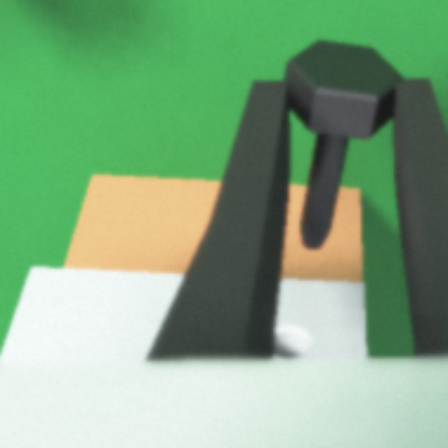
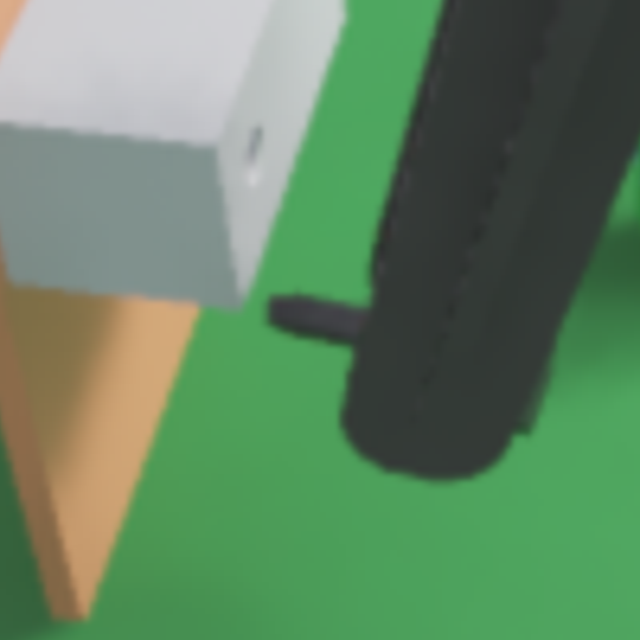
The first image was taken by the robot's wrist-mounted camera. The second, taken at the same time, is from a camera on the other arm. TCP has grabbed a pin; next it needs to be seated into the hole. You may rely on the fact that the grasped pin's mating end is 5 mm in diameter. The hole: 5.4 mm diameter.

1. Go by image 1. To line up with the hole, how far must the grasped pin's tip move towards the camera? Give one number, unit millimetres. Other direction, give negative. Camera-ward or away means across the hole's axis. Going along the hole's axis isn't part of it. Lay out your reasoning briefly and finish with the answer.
Image 1: tip at (312, 243), hole at (288, 342)
Image 2: tip at (269, 309), hole at (255, 155)
Let g be the gap along the axis, d the offset away from image 1's camera, and s the offset to the right in image 1
s ≈ 2.5 mm
In image 1 it looks 14.5 mm out along the axis: 0.74 g + 0.67 d - 0.01 s = 14.5
In image 2 it looks 3.5 mm out along the axis: 0.97 g + 0.17 d - 0.18 s = 3.5
Solving: g = 0.3 mm, d = 21.3 mm
=> 21.3

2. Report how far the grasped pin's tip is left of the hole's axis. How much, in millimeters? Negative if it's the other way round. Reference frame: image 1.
-2.5

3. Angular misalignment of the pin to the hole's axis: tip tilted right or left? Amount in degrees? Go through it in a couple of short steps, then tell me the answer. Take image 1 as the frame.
Tip at (312, 243)
30 mm back along its center line: (345, 73)
If it were straight, that would be at (324, 71)
The difference has a component of 21.2 px right
At about 7.07 px/mm, that's 21.2 / 7.07 = 3.0 mm
Its tail end leans asin(3.0 / 30) = 6° that way, so its tip points left
=> Left, 6°

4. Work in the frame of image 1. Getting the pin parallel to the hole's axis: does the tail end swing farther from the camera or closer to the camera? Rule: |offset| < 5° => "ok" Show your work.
If it were straight, the pin would be seen about 52° from end-on
It's seen about 52° from end-on
Its tail end leans 52 - 52 = 0°
=> ok

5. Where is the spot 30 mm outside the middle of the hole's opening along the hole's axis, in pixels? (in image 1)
(299, 157)

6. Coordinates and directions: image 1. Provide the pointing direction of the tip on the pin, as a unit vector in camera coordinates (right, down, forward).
[-0.17, 0.90, 0.41]

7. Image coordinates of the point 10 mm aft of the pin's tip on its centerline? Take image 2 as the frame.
(355, 326)

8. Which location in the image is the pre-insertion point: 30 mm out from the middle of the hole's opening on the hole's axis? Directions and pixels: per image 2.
(535, 186)

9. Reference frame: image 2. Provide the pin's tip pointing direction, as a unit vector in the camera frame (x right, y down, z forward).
[-0.96, -0.17, 0.24]

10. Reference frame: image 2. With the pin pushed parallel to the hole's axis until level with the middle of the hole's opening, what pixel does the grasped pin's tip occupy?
(267, 309)

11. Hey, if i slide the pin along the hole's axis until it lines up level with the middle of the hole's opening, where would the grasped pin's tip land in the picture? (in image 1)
(312, 244)

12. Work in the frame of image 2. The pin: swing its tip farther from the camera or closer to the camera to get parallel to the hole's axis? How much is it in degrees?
Closer, 4°

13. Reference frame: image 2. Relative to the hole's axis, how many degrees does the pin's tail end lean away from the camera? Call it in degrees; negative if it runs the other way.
-4

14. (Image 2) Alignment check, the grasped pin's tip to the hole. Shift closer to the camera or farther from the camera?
Closer

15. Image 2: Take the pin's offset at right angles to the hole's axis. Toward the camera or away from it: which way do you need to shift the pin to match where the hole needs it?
Toward
